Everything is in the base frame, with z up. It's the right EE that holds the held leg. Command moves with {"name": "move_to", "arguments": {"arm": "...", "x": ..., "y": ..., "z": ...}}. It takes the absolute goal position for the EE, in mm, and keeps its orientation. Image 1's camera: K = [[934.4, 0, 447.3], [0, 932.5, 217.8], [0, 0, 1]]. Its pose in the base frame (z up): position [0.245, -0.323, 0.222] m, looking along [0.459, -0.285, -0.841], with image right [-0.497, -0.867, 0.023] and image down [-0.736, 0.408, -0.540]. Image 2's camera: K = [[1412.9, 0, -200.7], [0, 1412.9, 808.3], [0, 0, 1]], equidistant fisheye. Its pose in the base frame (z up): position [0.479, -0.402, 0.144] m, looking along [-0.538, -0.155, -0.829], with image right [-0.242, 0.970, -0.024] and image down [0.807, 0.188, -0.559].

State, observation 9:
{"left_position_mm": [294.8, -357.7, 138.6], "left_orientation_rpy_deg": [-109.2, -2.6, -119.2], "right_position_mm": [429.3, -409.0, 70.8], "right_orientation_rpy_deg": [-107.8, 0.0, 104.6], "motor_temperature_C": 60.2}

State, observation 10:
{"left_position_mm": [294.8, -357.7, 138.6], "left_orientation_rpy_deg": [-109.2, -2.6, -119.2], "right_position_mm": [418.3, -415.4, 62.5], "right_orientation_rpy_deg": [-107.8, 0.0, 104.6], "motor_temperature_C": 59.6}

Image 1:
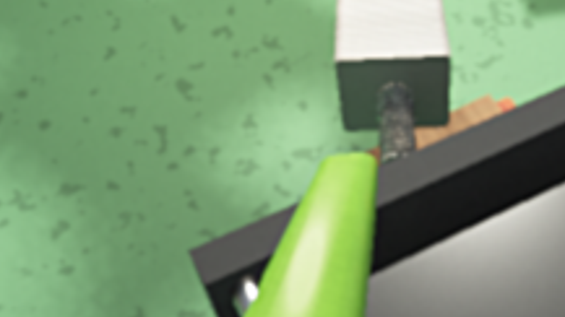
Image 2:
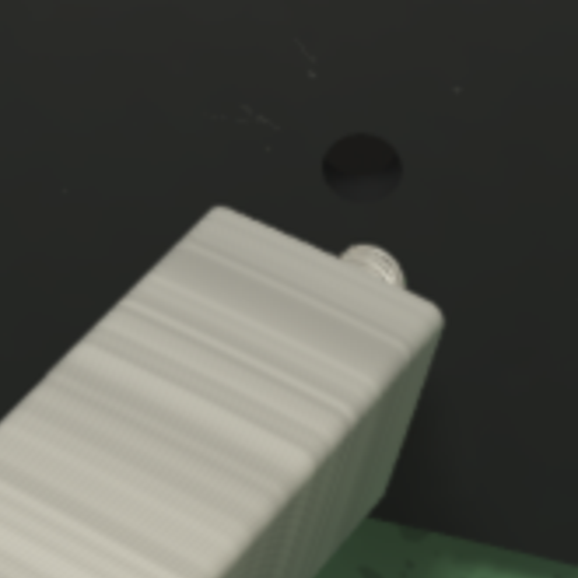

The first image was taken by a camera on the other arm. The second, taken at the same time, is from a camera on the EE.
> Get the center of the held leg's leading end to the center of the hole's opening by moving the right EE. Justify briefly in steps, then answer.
Now at [418.3, -415.4, 62.5]
Move by [-20.7, -0.3, 2.0]
x: 418.3 - 20.7 = 397.6
y: -415.4 - 0.3 = -415.7
z: 62.5 + 2.0 = 64.5
=> {"name": "move_to", "arguments": {"arm": "right", "x": 397.6, "y": -415.7, "z": 64.5}}

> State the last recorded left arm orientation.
[-109.2, -2.6, -119.2]
